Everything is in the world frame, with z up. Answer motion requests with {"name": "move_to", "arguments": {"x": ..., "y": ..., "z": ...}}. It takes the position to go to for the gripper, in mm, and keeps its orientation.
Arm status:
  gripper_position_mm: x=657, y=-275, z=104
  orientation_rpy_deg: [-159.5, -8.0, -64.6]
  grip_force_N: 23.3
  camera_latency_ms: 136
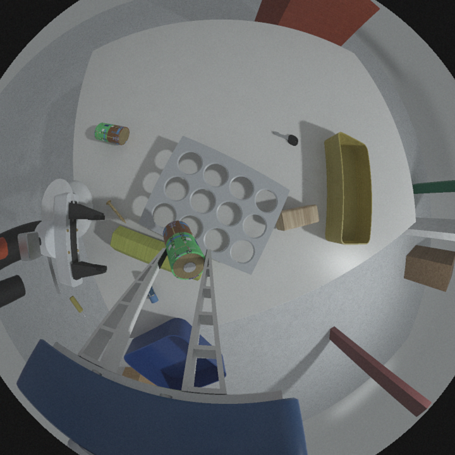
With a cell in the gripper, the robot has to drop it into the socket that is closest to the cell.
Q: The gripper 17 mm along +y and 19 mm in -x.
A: {"name": "move_to", "arguments": {"x": 638, "y": -258, "z": 104}}
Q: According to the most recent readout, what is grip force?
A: 23.3 N
